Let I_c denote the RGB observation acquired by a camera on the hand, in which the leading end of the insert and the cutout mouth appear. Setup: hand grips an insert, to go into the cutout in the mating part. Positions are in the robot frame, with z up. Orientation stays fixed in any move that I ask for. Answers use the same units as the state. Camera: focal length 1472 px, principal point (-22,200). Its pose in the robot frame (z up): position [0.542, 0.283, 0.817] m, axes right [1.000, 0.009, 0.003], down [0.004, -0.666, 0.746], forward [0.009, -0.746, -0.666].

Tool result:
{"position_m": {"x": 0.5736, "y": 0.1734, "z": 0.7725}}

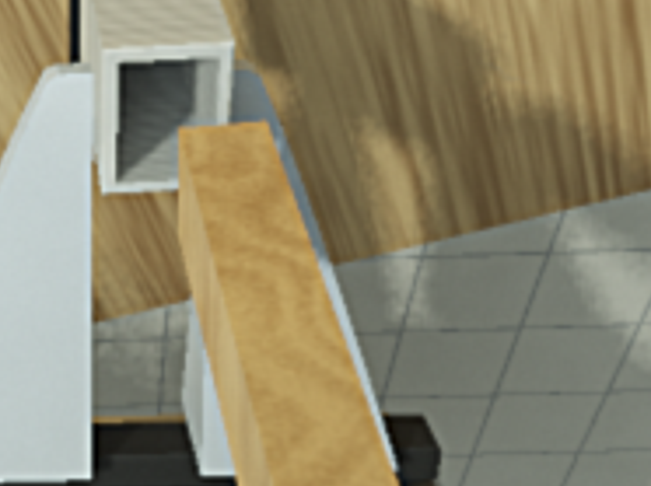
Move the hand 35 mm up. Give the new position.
{"x": 0.5736, "y": 0.1734, "z": 0.8075}
